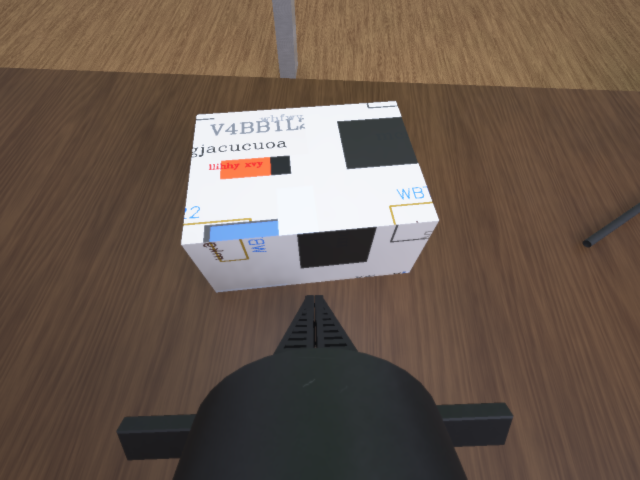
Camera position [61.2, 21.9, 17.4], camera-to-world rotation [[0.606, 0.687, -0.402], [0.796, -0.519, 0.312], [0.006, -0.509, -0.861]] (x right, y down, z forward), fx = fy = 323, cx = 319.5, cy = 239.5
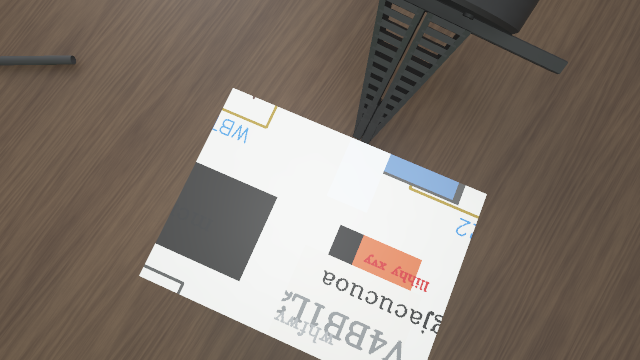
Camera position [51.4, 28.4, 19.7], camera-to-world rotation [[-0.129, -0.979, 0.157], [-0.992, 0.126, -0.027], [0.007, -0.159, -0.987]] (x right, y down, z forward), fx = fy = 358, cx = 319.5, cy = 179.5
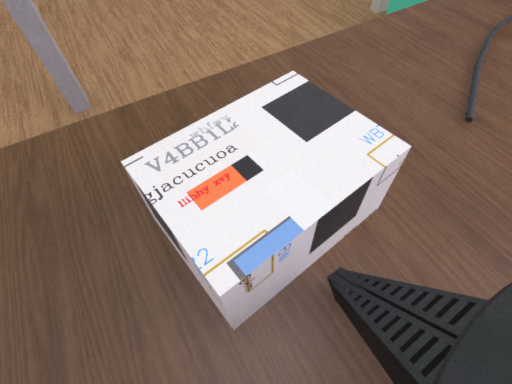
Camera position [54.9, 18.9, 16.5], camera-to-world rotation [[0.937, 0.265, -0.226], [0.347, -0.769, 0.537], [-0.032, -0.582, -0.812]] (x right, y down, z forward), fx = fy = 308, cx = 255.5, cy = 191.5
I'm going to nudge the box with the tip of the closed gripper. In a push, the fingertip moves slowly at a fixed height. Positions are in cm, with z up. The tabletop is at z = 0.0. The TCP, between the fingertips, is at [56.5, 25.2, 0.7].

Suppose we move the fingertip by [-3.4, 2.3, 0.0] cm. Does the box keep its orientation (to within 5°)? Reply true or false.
true
